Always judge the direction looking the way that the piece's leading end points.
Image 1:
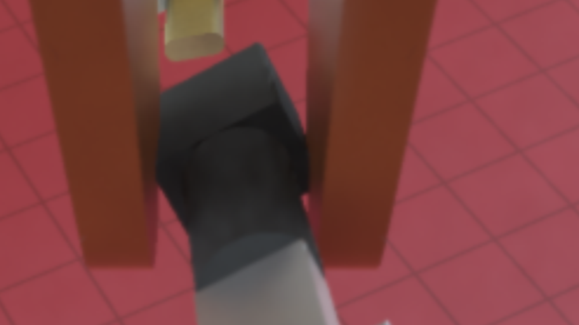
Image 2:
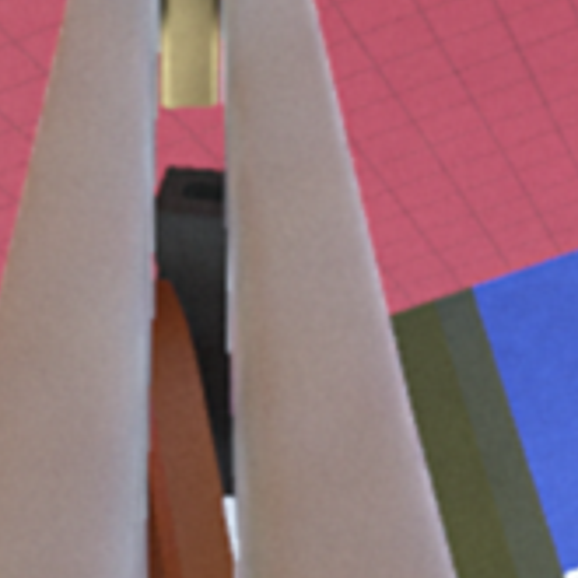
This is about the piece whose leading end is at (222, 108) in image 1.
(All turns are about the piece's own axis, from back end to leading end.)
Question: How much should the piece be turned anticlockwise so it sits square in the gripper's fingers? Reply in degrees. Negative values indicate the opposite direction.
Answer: -27.4
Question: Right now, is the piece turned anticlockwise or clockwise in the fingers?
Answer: Anticlockwise
